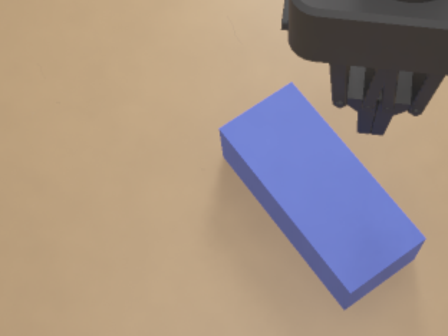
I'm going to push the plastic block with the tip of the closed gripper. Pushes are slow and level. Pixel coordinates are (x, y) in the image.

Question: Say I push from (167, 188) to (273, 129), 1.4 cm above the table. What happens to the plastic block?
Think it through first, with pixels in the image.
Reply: In the image, it goes mostly right.
The center of mass is at (317, 194).
The push's line passes above the center of mass.
Pushing right, above the center of mass, turns it clockwise.
Answer: It slides, and turns clockwise by about 35° (seen from above).
